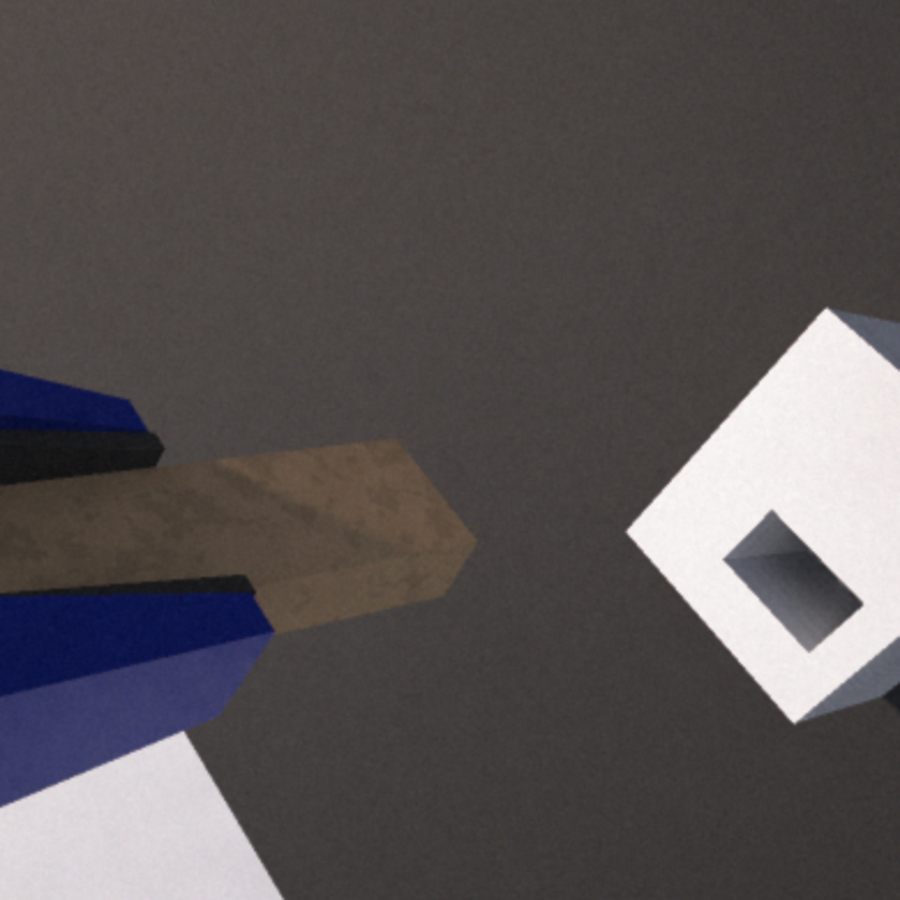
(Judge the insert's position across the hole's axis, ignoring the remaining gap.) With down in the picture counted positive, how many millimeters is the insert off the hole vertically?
-10.7 mm

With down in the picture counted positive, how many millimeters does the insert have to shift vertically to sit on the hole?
10.7 mm

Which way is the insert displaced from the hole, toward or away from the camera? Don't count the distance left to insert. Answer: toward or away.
away

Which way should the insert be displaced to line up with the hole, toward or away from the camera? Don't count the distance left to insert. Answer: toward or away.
toward

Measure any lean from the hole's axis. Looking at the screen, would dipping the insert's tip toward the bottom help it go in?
Yes

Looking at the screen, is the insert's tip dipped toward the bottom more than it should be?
No

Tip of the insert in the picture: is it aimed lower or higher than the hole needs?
higher

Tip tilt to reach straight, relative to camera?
6.2° away from the camera.

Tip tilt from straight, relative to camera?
6.2° toward the camera.
